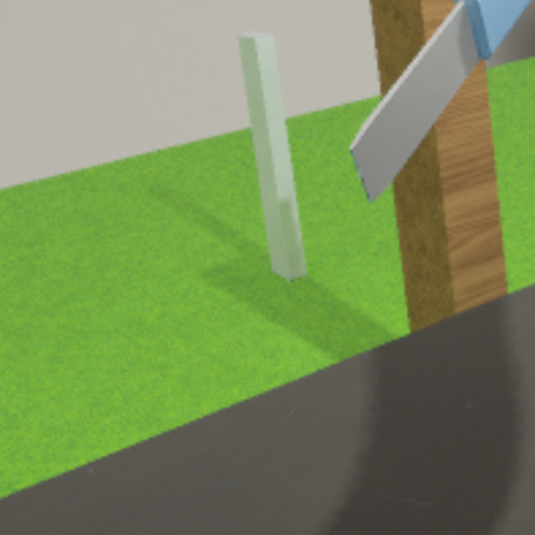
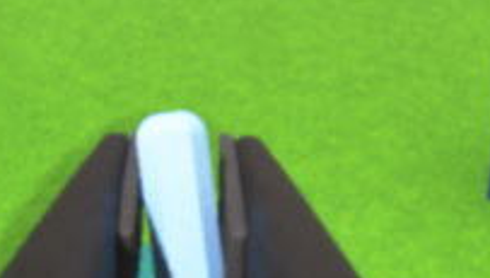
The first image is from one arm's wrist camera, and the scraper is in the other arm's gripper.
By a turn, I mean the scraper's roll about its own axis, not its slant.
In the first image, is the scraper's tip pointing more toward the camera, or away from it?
Toward
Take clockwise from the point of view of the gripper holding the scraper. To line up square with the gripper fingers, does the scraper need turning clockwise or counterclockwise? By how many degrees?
Clockwise, 8°
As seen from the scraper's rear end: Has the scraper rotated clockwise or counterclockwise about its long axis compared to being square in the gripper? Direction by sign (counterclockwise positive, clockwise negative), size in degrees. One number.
8
